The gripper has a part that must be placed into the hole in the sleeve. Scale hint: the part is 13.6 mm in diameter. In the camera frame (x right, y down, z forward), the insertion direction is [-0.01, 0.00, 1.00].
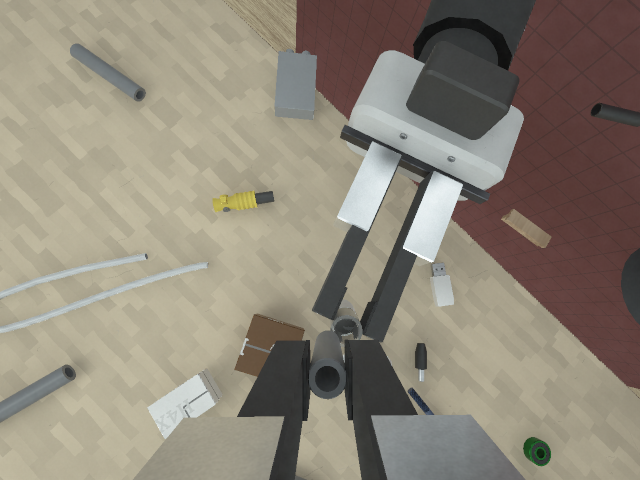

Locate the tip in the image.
(327, 342)
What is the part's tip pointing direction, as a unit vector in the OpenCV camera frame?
[0.00, 0.13, 0.99]
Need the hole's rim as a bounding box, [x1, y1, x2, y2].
[334, 319, 358, 343]
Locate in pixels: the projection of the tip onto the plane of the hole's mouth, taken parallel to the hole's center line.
(327, 338)
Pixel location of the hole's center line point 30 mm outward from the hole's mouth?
(350, 347)
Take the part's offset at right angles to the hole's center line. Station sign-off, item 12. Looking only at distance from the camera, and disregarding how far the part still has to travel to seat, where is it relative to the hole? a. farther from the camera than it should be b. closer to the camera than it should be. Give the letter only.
a
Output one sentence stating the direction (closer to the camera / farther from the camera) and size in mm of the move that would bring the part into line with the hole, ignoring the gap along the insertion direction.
Move it 3 mm closer to the camera.
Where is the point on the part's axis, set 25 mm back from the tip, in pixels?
(327, 351)
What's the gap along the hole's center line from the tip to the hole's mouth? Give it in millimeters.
8 mm
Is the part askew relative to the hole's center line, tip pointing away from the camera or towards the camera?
Away
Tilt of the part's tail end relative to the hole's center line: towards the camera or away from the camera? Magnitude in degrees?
7.4° towards
